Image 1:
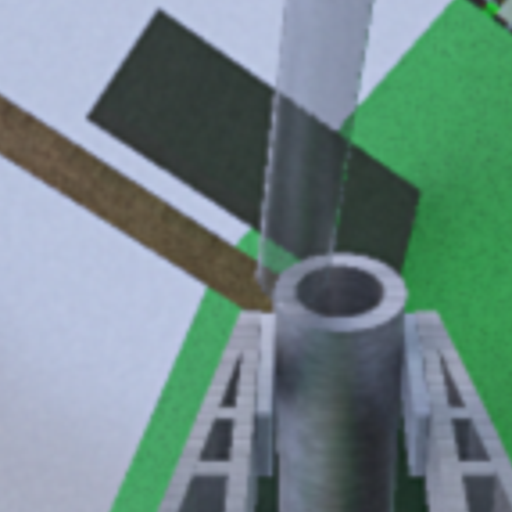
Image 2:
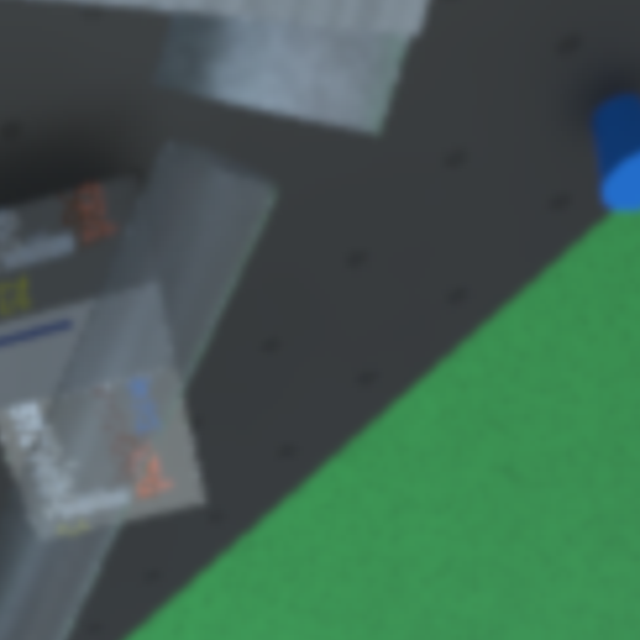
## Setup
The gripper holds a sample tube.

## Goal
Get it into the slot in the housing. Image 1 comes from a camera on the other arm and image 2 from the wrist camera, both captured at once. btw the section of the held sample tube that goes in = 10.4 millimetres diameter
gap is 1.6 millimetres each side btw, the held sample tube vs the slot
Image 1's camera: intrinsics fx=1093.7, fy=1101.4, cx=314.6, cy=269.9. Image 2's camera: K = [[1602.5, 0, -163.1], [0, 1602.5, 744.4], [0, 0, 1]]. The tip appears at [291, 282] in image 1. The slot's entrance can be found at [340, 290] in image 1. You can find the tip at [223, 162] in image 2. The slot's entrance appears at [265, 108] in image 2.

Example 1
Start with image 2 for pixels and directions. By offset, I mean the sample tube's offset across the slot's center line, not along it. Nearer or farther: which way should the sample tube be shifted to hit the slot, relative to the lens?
Farther

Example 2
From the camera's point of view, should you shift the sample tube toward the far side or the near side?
The far side

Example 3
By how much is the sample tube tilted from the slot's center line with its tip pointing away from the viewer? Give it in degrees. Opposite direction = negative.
-3.6

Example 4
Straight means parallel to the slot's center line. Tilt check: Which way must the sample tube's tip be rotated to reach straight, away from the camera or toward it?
The tip must be rotated 3.6° away from the camera.

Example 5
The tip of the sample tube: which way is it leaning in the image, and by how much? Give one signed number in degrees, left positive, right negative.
-9.4°

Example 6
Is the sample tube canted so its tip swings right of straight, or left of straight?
Right
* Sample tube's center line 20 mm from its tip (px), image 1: [306, 172]
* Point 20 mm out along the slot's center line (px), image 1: [341, 173]
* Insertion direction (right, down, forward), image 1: [0.00, 0.83, 0.56]
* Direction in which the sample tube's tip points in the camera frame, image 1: [-0.11, 0.74, 0.67]
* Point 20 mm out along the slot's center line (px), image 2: [199, 336]
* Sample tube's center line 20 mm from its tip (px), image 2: [123, 381]
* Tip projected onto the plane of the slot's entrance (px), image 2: [239, 103]
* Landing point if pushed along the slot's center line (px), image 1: [292, 309]
